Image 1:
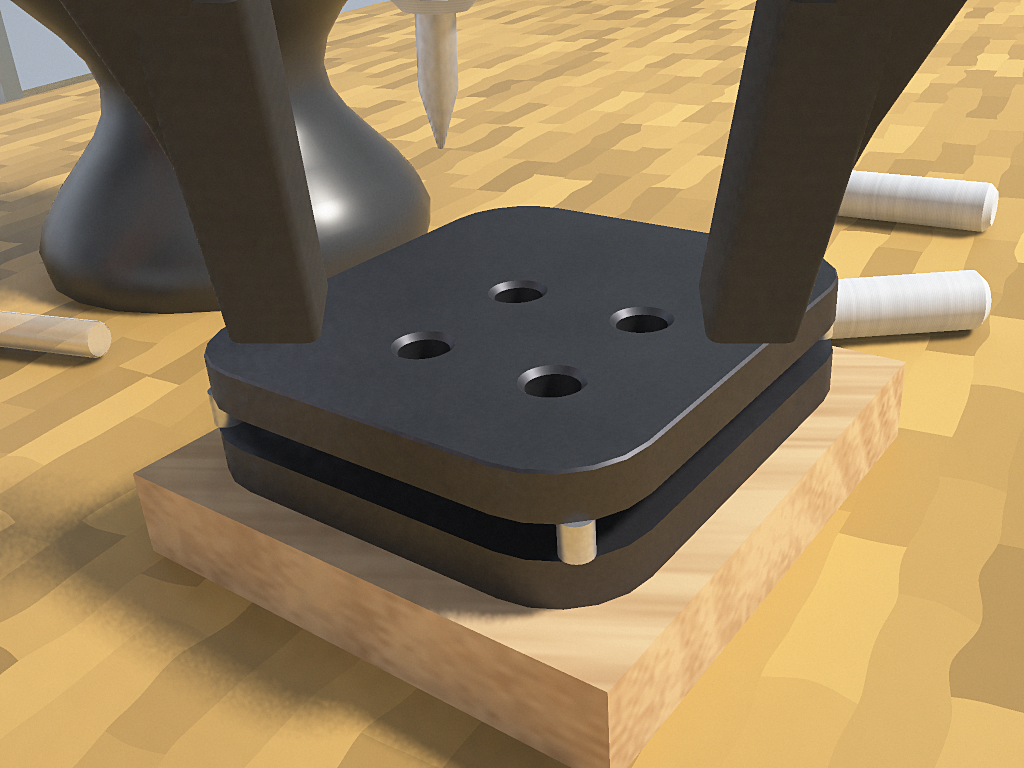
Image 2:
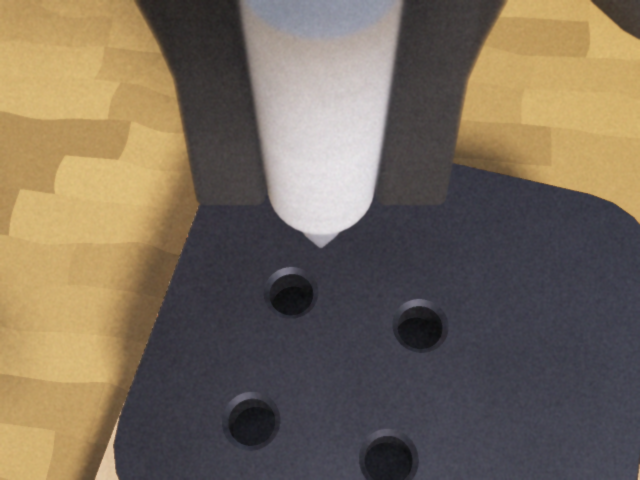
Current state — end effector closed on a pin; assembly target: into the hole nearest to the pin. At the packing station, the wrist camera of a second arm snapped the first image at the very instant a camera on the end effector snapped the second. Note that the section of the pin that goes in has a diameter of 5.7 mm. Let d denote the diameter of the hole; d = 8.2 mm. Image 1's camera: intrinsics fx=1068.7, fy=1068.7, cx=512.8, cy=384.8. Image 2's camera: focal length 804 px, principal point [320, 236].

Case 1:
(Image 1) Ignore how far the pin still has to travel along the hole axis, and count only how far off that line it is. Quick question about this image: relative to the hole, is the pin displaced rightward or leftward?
It's displaced rightward.
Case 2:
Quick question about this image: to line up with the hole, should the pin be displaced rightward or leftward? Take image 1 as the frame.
It should be displaced leftward.
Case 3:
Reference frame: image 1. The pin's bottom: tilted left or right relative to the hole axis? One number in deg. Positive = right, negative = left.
-3
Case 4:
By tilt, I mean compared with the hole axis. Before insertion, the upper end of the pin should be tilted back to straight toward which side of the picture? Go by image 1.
Left
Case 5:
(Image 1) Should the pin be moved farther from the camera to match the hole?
No
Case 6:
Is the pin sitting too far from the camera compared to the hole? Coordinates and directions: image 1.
Yes
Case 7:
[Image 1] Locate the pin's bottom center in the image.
[440, 148]
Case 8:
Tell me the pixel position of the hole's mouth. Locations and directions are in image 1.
[423, 344]
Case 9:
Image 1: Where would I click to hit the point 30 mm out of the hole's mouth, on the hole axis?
[401, 153]
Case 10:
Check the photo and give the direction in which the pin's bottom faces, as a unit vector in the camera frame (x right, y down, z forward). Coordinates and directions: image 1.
[0.01, 0.89, 0.45]
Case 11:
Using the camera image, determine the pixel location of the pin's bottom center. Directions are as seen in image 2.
[320, 244]
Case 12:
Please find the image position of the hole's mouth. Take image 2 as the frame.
[291, 292]
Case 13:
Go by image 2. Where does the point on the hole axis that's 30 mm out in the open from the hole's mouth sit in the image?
[280, 223]
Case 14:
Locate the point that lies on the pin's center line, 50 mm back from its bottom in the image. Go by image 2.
[320, 52]
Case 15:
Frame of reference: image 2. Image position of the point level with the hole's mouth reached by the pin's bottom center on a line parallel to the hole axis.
[324, 308]
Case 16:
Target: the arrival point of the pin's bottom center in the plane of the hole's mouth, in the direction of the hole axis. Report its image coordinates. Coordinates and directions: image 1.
[458, 330]
